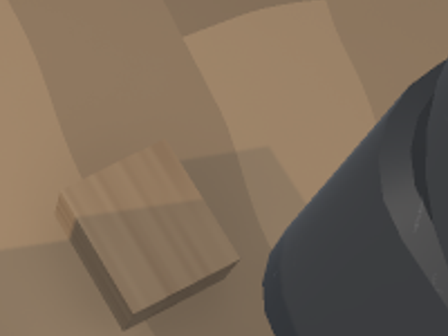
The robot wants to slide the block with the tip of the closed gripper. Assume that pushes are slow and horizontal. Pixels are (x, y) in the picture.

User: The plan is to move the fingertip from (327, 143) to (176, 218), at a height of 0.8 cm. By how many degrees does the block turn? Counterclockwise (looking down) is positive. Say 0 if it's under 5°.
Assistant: 0
